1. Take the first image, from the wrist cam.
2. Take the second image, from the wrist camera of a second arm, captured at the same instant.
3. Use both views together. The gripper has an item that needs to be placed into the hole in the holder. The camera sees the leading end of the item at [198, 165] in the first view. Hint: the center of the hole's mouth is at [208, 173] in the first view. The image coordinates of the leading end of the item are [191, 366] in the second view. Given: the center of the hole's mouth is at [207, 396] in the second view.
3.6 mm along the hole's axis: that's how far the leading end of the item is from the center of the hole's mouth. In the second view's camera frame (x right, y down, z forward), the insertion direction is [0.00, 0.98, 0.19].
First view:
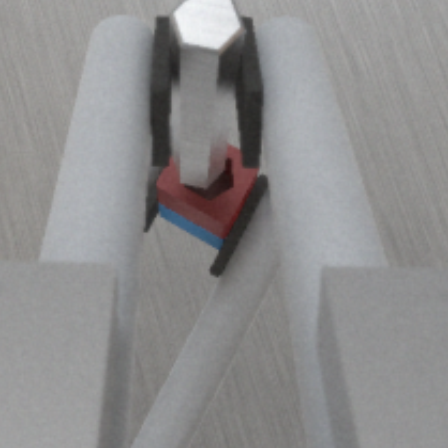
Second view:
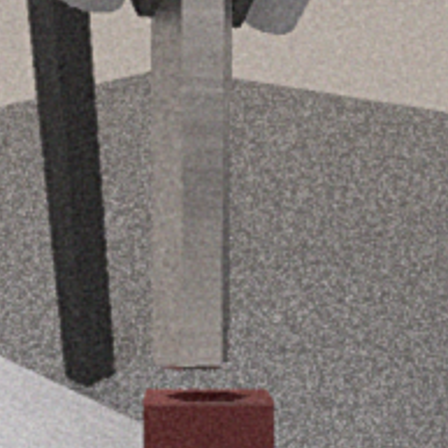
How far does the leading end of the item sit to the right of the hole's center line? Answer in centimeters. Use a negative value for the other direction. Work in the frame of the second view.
-0.19
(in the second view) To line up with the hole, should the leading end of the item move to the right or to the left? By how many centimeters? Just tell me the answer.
right, 0.19 cm
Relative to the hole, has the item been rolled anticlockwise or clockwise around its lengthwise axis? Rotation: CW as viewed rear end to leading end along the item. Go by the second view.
anticlockwise
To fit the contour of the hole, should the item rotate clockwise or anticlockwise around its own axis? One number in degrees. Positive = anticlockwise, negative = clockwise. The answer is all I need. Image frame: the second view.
-17
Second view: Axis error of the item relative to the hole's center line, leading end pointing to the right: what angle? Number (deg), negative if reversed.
0
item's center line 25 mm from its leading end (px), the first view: [201, 119]
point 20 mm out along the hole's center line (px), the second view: [208, 223]
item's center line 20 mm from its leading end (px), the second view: [191, 191]
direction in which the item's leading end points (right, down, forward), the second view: [0.00, 0.98, 0.19]
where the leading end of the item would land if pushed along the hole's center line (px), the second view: [191, 396]
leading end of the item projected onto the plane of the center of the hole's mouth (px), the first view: [198, 170]
